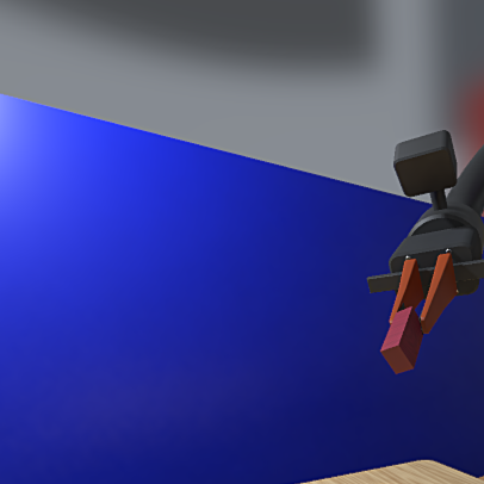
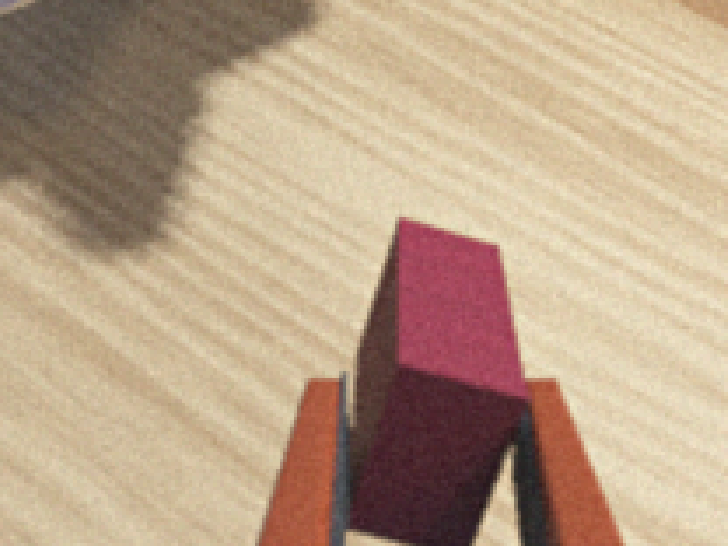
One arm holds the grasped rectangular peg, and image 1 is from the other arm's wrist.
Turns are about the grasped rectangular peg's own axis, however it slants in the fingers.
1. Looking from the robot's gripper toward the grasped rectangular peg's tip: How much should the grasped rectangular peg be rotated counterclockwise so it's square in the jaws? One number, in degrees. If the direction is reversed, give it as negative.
16.7
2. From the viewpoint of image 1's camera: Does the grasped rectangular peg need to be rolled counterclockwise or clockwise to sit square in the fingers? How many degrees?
clockwise, 16.7 degrees
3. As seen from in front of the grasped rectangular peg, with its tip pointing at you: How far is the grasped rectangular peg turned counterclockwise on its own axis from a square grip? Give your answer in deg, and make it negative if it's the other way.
16.7
